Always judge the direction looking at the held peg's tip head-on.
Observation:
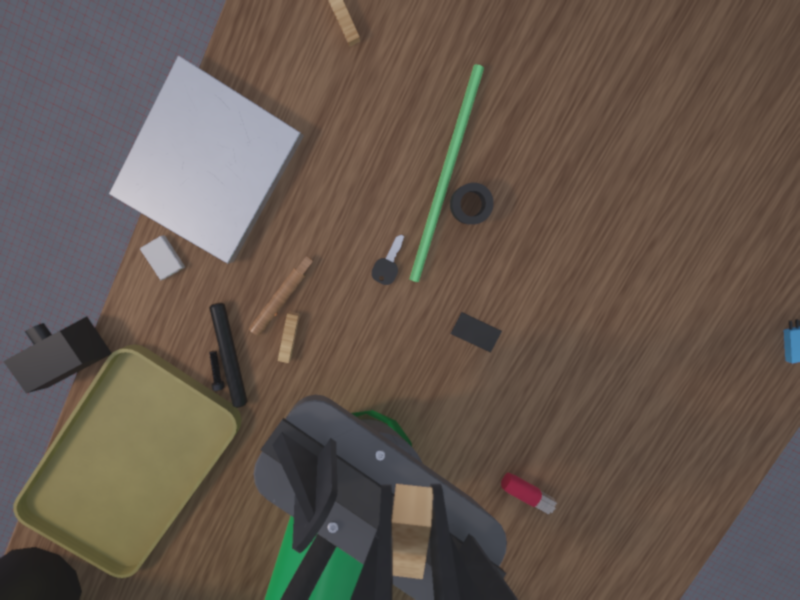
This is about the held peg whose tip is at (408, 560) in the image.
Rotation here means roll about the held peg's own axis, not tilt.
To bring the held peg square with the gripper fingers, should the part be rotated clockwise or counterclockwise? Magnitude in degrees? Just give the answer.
7° clockwise
